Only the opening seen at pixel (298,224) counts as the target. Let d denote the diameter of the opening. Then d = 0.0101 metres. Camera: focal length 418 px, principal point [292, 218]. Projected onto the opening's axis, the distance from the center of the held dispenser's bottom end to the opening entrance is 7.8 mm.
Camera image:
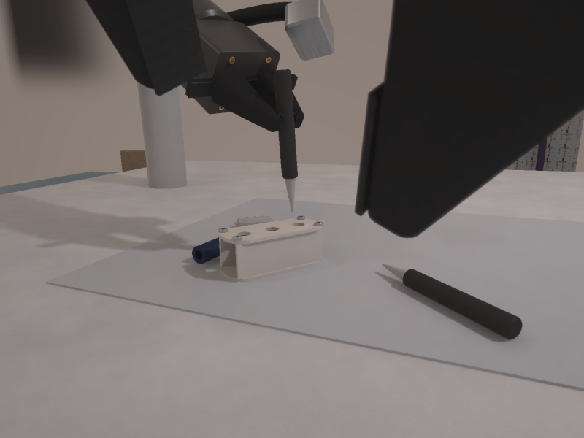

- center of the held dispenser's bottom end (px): [292, 211]
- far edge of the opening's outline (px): [298, 222]
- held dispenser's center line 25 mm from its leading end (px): [290, 179]
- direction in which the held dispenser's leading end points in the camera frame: [0.07, 0.95, 0.30]
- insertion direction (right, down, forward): [0.01, 0.97, 0.24]
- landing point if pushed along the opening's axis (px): [292, 221]
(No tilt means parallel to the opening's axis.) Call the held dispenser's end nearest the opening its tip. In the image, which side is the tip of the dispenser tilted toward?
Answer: Right
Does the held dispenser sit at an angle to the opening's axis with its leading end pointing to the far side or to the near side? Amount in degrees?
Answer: 3.4° to the far side
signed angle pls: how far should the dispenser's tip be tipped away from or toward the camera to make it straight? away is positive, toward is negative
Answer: -3.4°
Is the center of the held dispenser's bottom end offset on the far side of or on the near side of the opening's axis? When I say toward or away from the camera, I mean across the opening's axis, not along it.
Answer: far side
